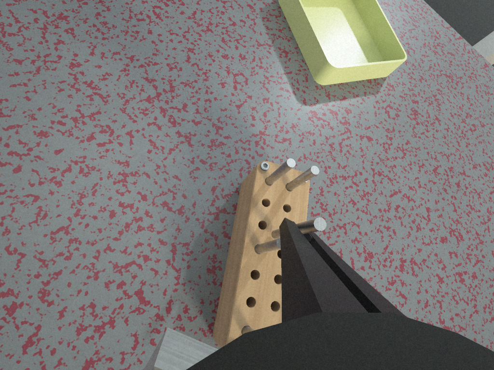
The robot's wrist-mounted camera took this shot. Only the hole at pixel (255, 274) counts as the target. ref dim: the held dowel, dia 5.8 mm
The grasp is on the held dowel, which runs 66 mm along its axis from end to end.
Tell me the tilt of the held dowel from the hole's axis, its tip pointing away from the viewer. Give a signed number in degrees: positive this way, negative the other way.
7
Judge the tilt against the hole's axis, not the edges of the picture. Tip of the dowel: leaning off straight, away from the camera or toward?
Away
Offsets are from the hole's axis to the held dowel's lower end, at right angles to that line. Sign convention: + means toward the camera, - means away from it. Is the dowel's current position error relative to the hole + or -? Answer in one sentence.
The error is -.
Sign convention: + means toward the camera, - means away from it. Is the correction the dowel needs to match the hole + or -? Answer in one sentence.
The correction is +.
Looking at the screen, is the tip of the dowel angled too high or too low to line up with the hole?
Too high
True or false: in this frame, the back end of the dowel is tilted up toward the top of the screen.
False
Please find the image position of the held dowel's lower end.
[275, 234]
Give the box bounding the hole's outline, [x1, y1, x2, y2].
[250, 269, 259, 279]
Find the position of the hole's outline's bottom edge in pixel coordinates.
[256, 279]
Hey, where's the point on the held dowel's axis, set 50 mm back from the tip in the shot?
[305, 227]
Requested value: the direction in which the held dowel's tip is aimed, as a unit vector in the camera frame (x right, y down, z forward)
[-0.19, 0.24, 0.95]
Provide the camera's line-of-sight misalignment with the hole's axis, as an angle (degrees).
19°
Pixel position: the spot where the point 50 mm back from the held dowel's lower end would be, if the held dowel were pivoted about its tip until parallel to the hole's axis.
[315, 220]
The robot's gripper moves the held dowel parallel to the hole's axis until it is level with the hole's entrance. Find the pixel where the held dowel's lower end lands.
[273, 234]
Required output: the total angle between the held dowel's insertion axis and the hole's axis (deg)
8°
